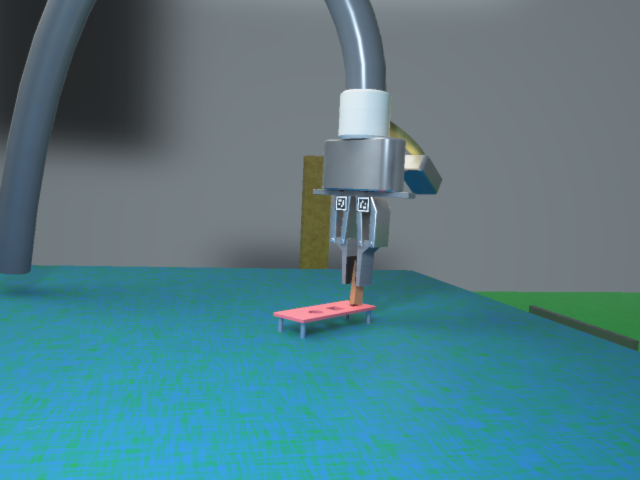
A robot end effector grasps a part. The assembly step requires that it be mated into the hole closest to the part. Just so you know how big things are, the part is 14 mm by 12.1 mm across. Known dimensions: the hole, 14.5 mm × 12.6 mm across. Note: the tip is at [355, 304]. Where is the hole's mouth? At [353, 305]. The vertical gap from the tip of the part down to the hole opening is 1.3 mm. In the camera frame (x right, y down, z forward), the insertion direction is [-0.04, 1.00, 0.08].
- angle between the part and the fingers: 16 degrees
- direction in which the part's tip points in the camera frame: [-0.11, 0.98, -0.19]
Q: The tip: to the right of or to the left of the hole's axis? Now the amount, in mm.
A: 1.6 mm right
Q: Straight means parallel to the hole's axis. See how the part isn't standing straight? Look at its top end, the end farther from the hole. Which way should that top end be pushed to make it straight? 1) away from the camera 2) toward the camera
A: 2
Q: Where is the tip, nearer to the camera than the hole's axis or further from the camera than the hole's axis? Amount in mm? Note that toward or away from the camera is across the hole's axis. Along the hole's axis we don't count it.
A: Unclear from this view: probably between 7.0 mm nearer and 17.0 mm further. A closer look or another angle would help.
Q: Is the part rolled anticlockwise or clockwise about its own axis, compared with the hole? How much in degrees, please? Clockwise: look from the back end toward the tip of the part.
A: Can't tell exactly from this view: somewhere between 26 degrees clockwise and 11 degrees anticlockwise. I'd look again from closer, or from another side.
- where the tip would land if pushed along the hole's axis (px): [355, 306]
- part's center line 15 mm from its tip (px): [356, 291]
